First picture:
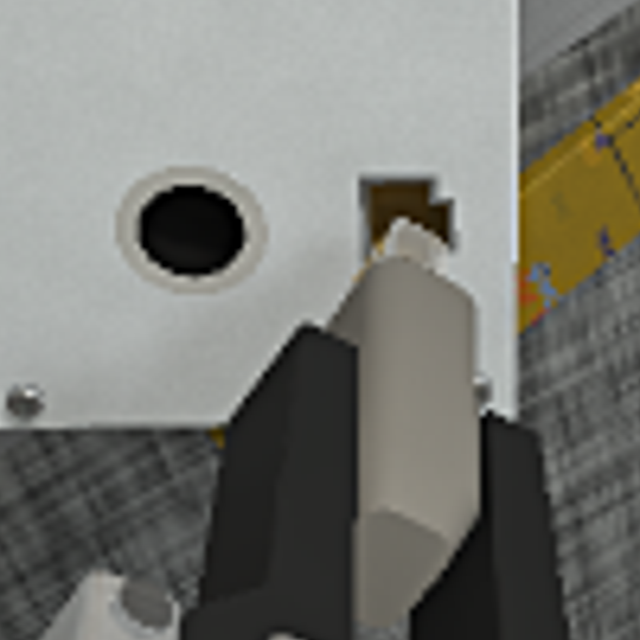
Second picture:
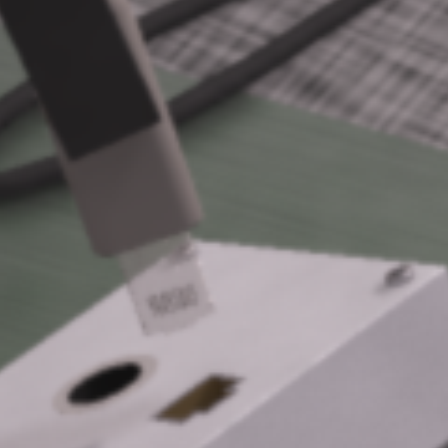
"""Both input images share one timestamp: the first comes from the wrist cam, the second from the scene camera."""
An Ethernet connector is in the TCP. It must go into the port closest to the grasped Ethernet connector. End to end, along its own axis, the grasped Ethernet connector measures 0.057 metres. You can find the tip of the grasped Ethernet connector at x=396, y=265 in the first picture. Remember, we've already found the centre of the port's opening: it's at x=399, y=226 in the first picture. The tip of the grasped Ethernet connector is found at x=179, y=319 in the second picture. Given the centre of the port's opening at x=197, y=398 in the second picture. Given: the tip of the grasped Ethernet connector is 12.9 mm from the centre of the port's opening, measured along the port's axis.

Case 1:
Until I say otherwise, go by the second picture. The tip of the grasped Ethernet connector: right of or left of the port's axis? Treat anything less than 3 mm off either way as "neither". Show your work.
Tip at x=179, y=319, port at x=197, y=398
Gap along the axis ≈ 12.9 mm
Pushed straight in, it lands at x=209, y=389
Its miss has a component of 15.0 px right
Scale that way ≈ 6.27 px/mm
Offset = 15.0 / 6.27 = 2.4 mm
So: neither
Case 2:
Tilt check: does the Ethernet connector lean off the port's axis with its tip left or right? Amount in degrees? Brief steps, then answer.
Tip at x=179, y=319
20 mm back along its center line: x=138, y=203
If it were straight, that would be at x=131, y=208
The difference has a component of 8.0 px right
At about 6.42 px/mm, that's 8.0 / 6.42 = 1.2 mm
Its rear end leans asin(1.2 / 20) = 3° that way, so its tip points left
So: left, 3 degrees
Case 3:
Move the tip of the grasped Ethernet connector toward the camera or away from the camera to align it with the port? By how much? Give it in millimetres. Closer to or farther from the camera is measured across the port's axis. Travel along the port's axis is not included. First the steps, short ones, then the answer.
The second picture: tip at x=179, y=319, port at x=197, y=398
The first picture: tip at x=396, y=265, port at x=399, y=226
Let g be the gap along the axis, d the offset away from the second picture's camera, and s the offset to the right in the second picture
s ≈ 2.4 mm
In the second picture it looks 12.5 mm out along the axis: 0.93 g + 0.37 d = 12.5
In the first picture it looks -0.3 mm across the axis (right is positive): -0.88 d + 0.48 s = -0.3
Solving: g = 12.8 mm, d = 1.6 mm
So: toward, 1.6 mm
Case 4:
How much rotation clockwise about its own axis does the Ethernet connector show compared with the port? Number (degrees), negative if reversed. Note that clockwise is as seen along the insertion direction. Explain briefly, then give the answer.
Across its tip, its midline runs from x=144, y=331 to x=214, y=307
Matched to the port, that would run from x=152, y=335 to x=206, y=303
So it's rolled about 34° clockwise
So: 34
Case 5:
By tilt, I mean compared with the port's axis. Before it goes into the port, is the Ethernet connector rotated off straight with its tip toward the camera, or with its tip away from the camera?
It's rotated with its tip toward the camera.
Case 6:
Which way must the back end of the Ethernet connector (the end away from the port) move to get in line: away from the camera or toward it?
Toward it
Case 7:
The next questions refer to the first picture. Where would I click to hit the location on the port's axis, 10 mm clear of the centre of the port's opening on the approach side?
x=399, y=271
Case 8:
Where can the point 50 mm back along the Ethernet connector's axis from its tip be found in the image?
x=383, y=526
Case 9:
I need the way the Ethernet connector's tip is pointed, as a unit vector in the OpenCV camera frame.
[0.03, -0.57, 0.82]
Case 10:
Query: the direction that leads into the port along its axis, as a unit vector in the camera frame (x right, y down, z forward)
[0.01, -0.63, 0.77]
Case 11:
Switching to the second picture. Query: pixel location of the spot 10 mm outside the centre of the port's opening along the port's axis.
x=173, y=344
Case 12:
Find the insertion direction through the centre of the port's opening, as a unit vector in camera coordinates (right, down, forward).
[0.35, 0.82, 0.46]
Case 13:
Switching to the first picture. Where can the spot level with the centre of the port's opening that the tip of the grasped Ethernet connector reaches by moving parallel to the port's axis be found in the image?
x=397, y=206
